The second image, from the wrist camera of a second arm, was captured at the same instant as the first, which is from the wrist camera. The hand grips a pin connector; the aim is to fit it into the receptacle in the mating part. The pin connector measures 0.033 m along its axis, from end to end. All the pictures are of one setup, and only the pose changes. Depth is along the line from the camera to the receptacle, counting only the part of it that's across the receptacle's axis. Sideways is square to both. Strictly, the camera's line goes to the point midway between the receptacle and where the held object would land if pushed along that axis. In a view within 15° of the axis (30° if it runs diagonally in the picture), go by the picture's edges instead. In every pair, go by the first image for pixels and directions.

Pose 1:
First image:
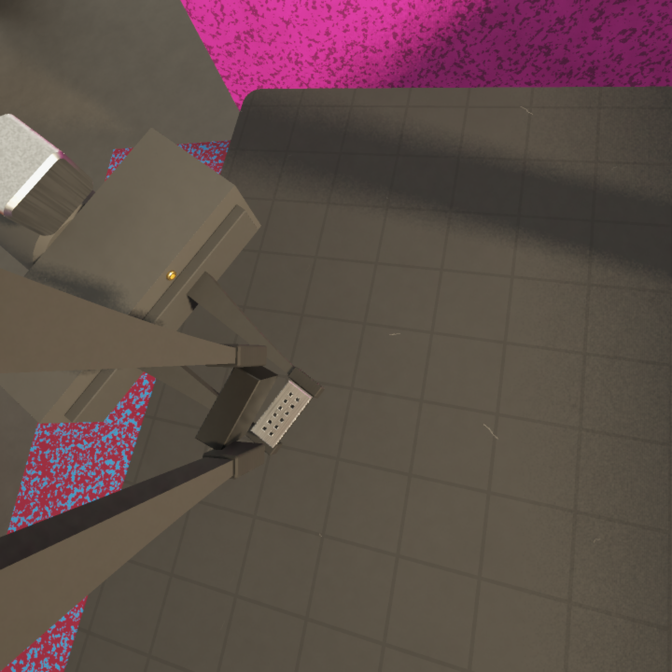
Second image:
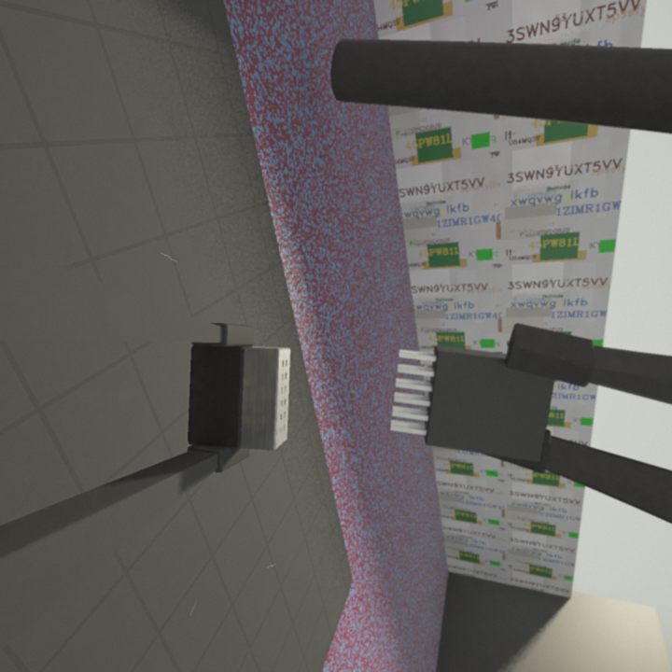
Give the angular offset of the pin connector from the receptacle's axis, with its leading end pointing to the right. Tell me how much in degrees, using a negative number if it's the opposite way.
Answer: 3
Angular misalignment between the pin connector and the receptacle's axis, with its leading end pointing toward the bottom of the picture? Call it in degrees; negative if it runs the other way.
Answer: -4
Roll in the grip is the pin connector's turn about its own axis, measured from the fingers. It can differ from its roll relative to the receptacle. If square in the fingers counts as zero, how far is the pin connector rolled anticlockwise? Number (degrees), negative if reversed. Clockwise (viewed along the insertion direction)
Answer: -28
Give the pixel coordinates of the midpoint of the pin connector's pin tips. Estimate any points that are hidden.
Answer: [257, 396]
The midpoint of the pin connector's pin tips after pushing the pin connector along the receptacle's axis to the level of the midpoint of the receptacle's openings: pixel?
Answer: [271, 393]
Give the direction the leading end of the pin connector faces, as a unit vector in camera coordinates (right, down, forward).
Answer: [0.06, 0.04, 1.00]
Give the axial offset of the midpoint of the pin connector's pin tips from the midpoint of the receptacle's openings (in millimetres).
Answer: 29.2 mm

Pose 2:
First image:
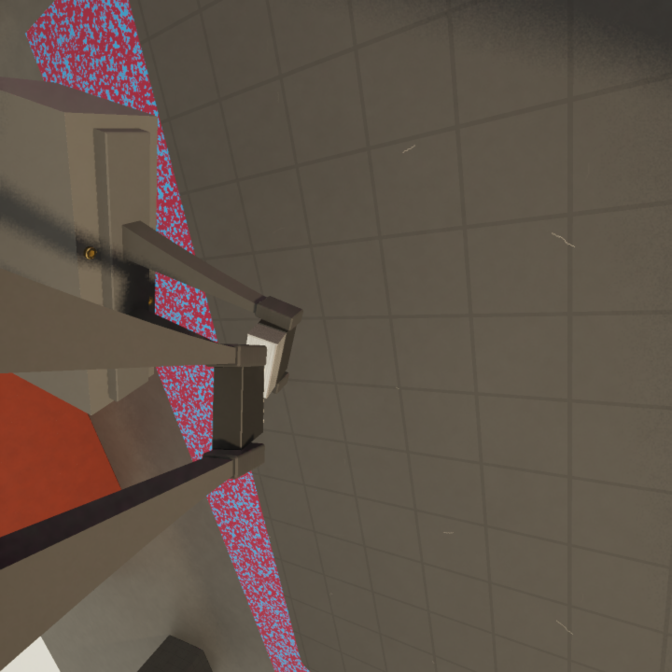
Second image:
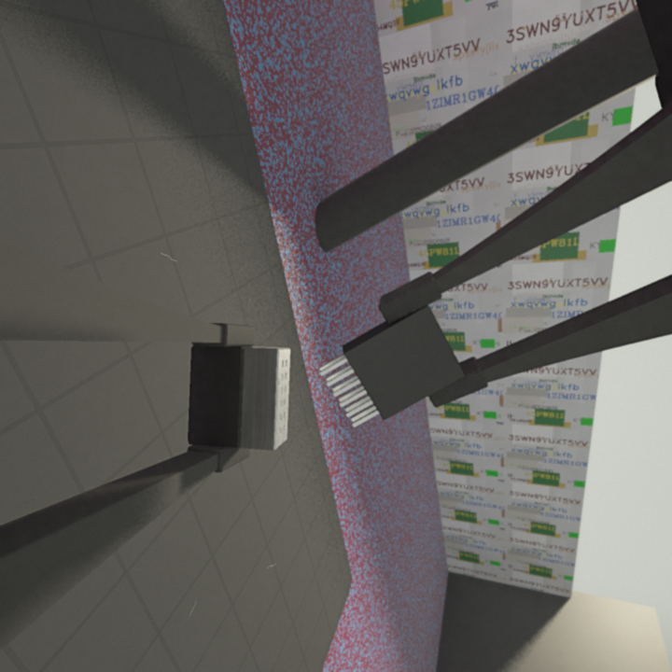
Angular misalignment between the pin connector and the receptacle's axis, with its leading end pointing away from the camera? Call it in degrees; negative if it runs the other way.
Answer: 31
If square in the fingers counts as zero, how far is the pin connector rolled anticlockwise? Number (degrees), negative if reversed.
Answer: 0
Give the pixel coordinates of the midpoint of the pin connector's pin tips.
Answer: [257, 395]
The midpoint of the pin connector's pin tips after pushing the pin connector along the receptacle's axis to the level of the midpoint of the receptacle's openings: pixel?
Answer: [272, 374]
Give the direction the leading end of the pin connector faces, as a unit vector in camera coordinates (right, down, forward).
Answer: [0.06, 0.04, 1.00]
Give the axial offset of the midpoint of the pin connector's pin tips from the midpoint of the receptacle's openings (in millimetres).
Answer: 13.4 mm

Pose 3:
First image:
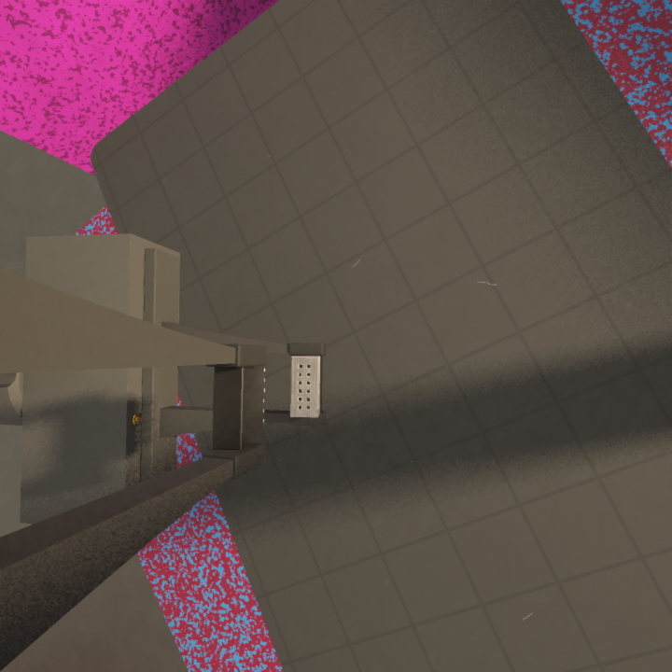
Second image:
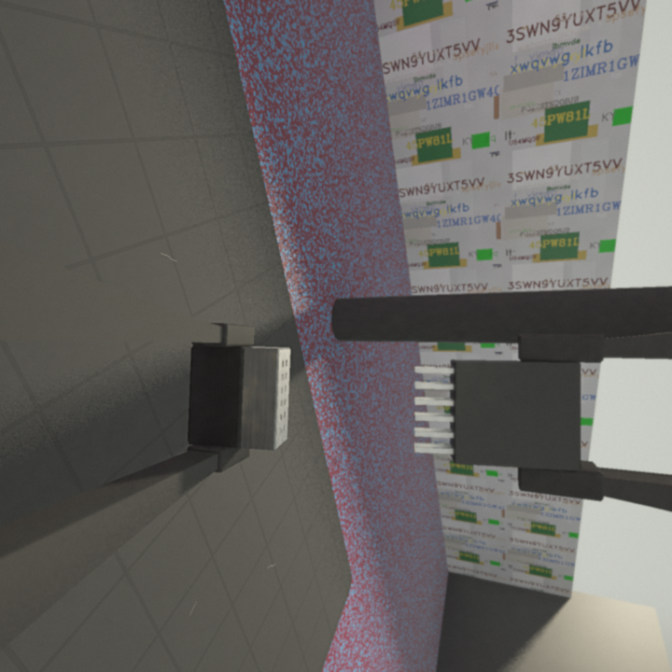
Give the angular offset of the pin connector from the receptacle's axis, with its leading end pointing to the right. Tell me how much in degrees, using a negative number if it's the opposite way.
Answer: 1
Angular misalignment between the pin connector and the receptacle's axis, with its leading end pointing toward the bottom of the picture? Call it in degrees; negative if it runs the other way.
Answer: 1
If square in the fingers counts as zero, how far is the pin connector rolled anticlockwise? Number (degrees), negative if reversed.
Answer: 0
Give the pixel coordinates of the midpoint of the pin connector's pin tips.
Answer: [257, 395]
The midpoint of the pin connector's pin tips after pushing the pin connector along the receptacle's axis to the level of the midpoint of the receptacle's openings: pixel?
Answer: [276, 385]
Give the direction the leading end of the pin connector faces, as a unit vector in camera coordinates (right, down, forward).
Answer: [0.06, 0.04, 1.00]
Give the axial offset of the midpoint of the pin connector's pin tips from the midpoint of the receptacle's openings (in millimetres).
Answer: 33.8 mm

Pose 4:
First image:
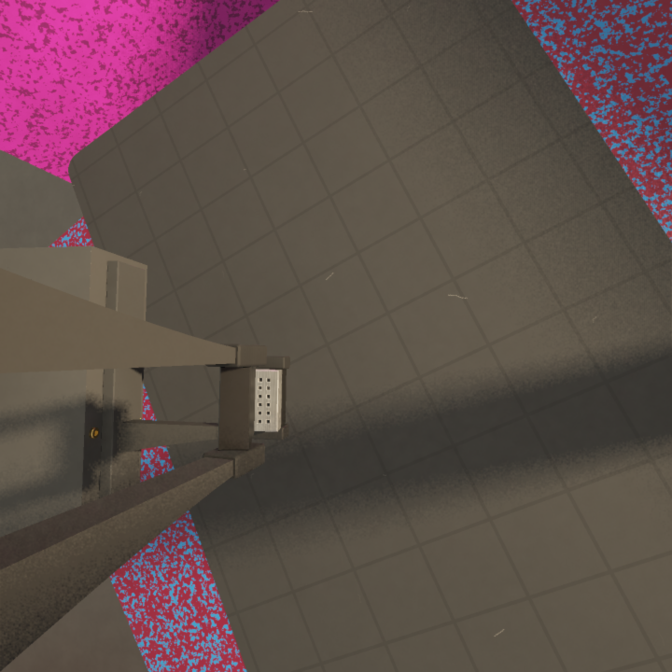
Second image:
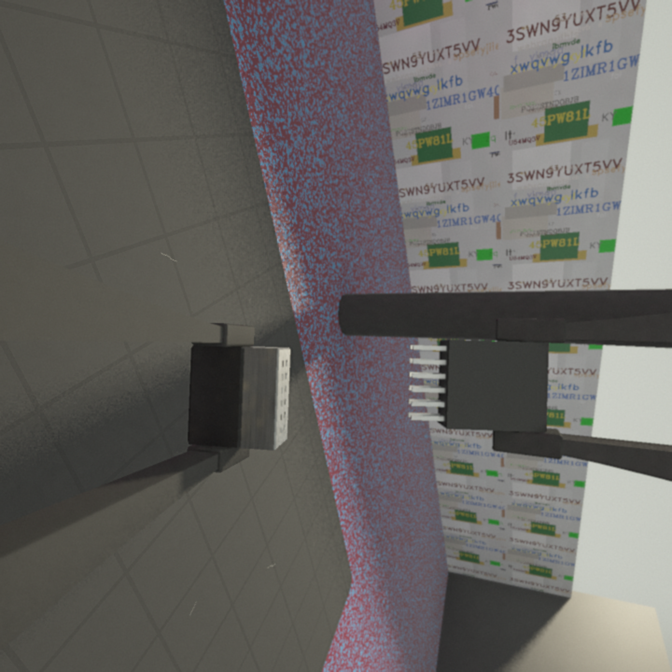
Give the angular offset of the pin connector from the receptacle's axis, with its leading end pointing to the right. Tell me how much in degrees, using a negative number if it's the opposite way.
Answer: -9
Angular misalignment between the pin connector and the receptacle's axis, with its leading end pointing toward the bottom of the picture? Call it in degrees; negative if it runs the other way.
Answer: 0
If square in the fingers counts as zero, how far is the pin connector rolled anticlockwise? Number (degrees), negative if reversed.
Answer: 0
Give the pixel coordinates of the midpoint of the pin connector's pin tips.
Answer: [244, 395]
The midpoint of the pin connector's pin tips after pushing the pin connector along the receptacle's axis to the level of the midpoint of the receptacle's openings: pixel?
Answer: [263, 387]
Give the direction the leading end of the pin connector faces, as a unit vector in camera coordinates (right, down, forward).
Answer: [-0.14, 0.04, 0.99]
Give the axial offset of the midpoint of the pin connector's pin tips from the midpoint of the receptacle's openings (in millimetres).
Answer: 33.1 mm

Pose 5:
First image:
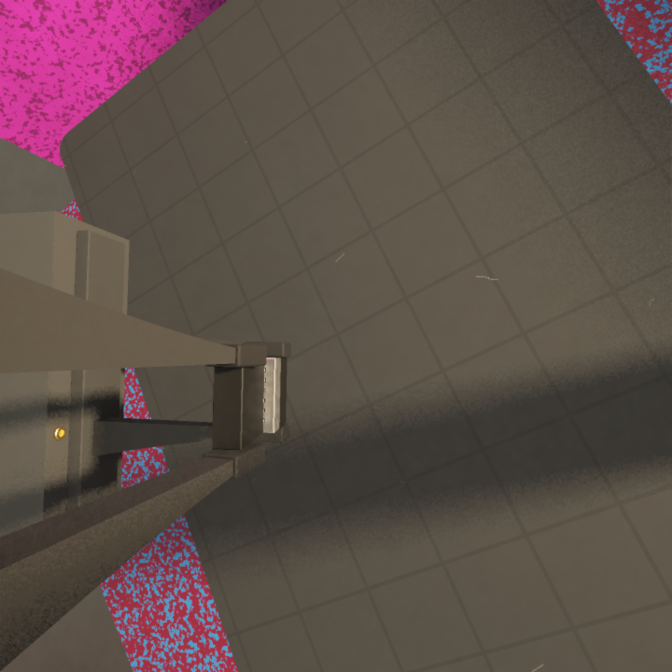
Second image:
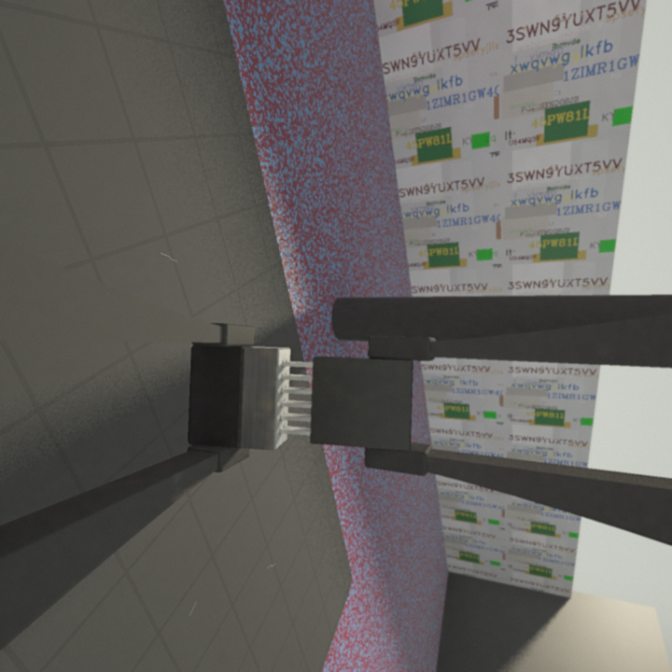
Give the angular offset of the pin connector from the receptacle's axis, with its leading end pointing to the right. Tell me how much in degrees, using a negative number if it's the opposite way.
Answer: 0
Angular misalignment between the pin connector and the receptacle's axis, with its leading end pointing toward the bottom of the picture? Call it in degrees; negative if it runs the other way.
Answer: 0
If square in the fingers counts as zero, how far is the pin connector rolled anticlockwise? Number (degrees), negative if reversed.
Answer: 0
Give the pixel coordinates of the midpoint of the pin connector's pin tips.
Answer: [257, 395]
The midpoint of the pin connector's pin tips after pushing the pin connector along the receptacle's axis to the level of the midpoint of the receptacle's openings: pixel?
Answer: [257, 395]
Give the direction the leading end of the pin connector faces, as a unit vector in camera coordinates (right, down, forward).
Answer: [0.06, 0.04, 1.00]
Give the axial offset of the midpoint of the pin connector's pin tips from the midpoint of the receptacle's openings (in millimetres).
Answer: 0.2 mm
